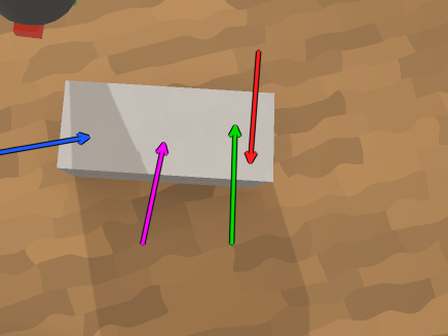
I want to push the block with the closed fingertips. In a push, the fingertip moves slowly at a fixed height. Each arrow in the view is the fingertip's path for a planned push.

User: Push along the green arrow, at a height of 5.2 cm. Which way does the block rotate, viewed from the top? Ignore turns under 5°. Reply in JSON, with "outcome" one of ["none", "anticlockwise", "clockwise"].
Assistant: {"outcome": "anticlockwise"}
